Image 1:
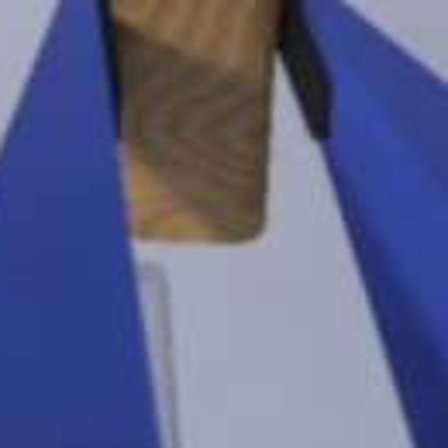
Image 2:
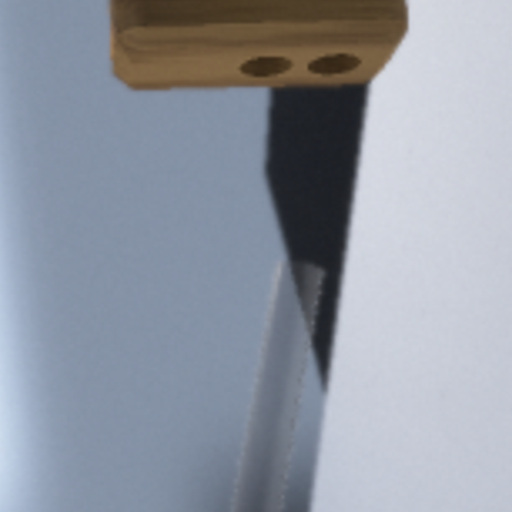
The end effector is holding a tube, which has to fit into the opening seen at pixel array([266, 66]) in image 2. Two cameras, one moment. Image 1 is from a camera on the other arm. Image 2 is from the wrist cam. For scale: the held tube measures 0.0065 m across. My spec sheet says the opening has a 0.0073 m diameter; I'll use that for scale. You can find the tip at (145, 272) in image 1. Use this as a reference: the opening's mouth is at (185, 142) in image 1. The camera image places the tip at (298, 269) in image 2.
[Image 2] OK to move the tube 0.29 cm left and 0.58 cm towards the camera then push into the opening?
No. Tilt the tube's tail end 13 deg right and 7 deg away from the camera, pivoting on its tip. Then make that move, and push it straight in.
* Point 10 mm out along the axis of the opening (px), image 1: (183, 198)
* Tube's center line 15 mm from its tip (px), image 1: (152, 364)
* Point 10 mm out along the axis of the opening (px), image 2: (270, 135)
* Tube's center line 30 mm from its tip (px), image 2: (261, 478)
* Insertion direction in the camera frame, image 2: [-0.03, -0.99, 0.16]
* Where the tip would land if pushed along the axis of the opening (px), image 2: (287, 79)
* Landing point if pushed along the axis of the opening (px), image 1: (147, 122)
